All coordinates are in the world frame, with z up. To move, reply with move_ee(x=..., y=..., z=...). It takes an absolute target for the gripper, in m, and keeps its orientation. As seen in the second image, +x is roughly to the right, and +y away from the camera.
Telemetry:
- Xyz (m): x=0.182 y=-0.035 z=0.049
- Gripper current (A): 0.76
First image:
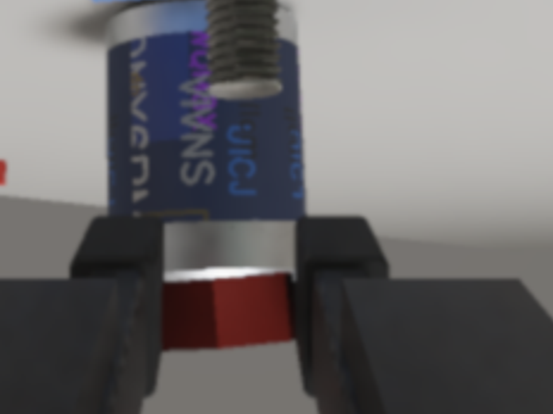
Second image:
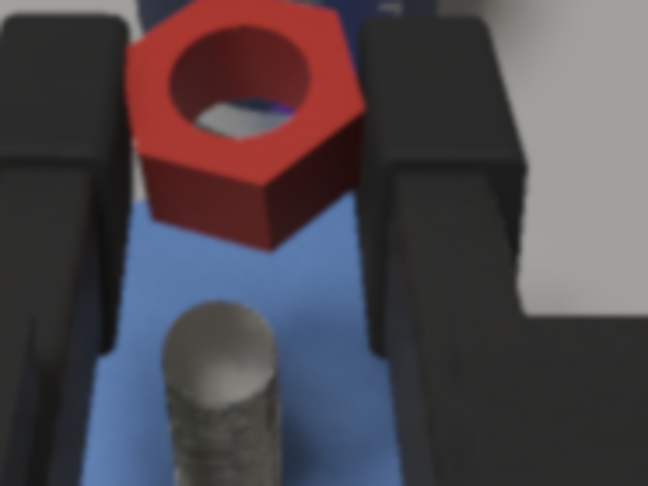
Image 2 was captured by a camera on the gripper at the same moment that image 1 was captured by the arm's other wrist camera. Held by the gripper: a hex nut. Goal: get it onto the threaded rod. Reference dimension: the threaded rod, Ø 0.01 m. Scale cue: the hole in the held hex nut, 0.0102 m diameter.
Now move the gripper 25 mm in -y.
move_ee(x=0.182, y=-0.060, z=0.049)
